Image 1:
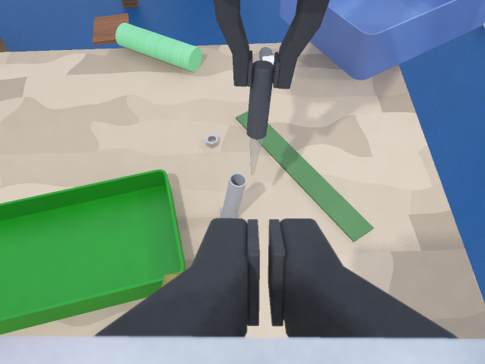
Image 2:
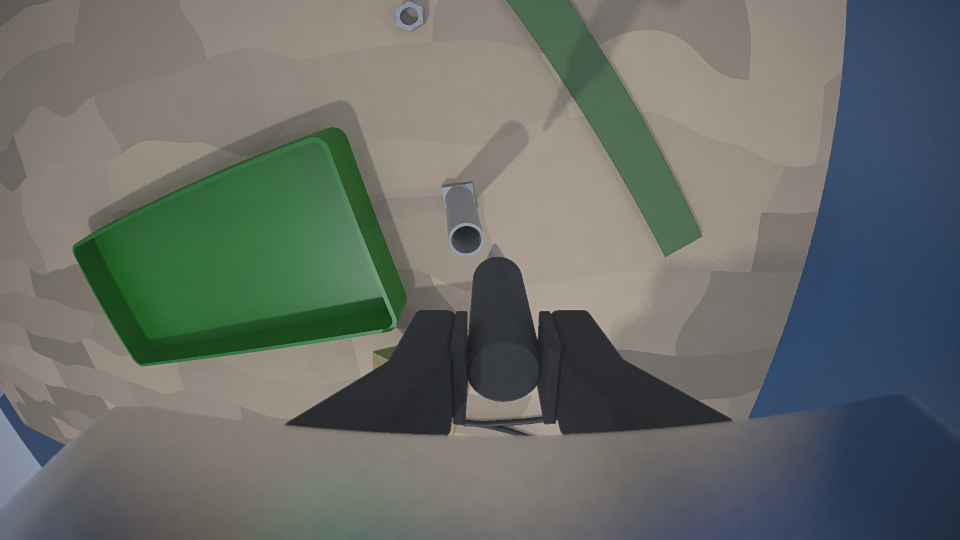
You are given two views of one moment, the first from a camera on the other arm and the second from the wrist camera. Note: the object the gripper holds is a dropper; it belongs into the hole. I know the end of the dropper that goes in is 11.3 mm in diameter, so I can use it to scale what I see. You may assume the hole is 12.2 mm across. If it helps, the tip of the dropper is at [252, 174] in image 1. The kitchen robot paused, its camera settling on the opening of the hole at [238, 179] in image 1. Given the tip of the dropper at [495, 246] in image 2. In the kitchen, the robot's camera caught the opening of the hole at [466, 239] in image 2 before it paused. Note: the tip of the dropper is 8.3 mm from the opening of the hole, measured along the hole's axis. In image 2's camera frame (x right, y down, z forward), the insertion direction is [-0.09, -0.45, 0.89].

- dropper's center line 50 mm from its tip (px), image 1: [257, 124]
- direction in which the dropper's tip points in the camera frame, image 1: [-0.06, 0.74, 0.68]
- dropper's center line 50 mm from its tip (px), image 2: [498, 289]
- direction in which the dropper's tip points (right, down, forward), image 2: [0.01, -0.30, 0.95]
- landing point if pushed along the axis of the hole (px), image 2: [492, 238]
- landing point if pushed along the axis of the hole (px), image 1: [250, 180]

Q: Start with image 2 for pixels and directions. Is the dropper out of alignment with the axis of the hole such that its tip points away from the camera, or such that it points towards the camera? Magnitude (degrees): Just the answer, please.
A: away, 10.6°

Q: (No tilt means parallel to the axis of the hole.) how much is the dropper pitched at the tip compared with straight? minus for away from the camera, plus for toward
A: -10.6°

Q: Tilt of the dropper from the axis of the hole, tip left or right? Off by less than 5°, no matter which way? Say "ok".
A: ok

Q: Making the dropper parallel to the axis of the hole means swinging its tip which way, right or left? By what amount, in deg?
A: left, 3.8°
